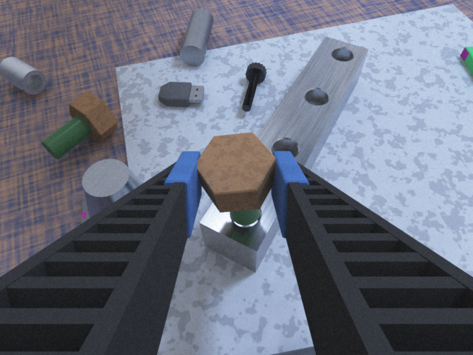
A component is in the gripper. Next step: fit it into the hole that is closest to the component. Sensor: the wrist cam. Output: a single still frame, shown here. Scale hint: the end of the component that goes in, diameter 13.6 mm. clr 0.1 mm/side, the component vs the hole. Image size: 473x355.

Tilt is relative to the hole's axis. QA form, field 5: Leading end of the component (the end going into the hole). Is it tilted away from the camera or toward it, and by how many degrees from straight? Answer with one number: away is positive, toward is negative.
1.8°
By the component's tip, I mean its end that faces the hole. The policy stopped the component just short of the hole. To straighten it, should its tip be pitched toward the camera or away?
Its tip should be pitched toward the camera.
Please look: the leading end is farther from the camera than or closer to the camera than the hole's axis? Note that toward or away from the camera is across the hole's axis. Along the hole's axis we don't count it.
Closer
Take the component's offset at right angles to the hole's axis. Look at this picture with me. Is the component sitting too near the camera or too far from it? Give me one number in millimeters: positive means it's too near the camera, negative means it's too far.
+2 mm
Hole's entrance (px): (245, 213)
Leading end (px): (245, 212)
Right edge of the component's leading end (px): (260, 211)
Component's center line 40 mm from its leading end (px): (234, 162)
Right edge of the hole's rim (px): (260, 213)
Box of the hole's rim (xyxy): [231, 200, 260, 226]
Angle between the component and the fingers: 50.9 degrees
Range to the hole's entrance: 17.3 cm
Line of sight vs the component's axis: 27.7 degrees
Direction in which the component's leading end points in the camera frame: [0.12, 0.53, 0.84]
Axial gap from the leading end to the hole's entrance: 6 mm
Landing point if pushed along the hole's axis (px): (245, 217)
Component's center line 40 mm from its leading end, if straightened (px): (245, 159)
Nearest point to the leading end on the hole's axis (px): (245, 207)
